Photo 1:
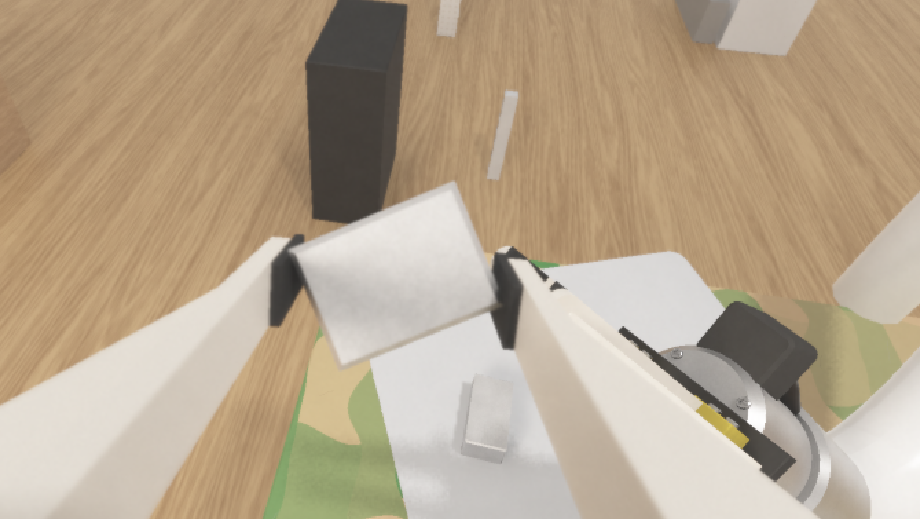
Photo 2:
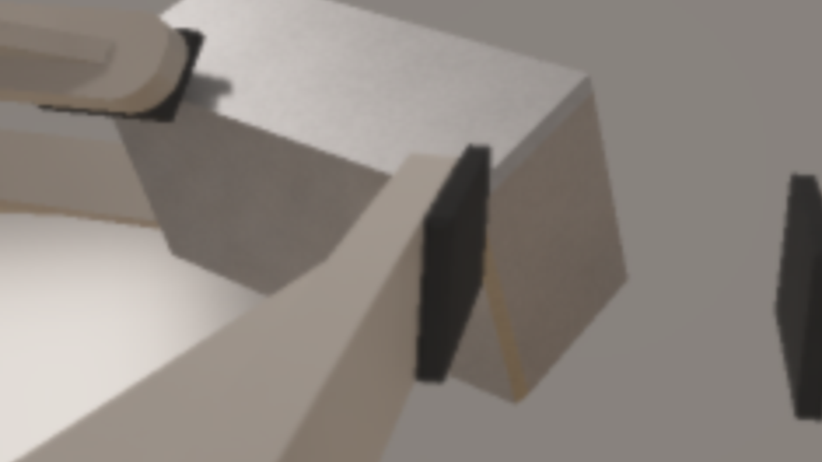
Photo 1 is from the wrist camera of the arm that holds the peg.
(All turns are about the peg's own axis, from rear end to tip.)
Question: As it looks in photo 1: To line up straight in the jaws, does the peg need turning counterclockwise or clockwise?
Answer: Clockwise

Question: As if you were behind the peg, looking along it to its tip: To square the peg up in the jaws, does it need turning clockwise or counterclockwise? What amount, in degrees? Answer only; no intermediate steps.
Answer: 28° clockwise
